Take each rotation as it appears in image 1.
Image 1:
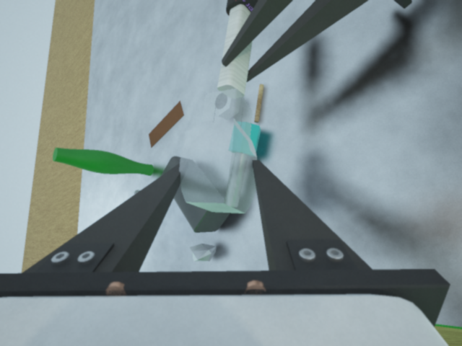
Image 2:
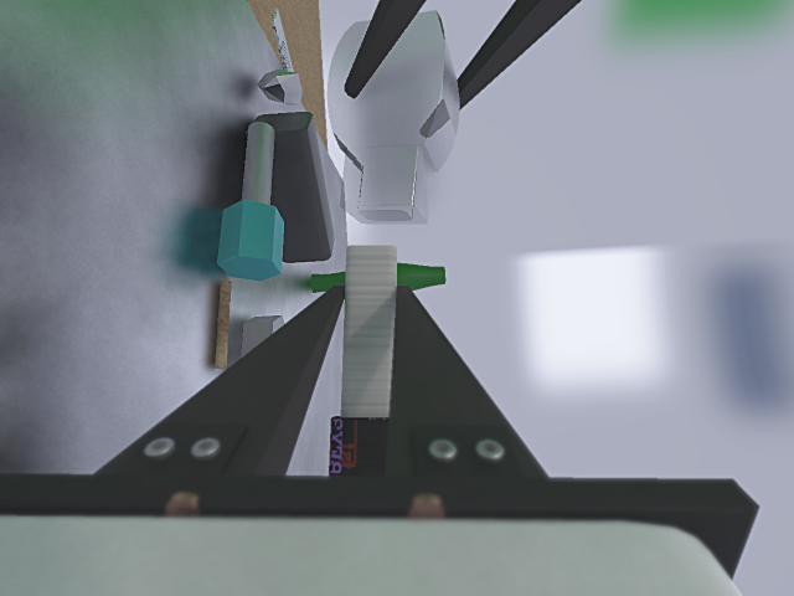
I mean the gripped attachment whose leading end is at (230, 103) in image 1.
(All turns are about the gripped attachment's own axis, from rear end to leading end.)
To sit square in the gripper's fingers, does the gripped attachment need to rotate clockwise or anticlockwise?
Clockwise
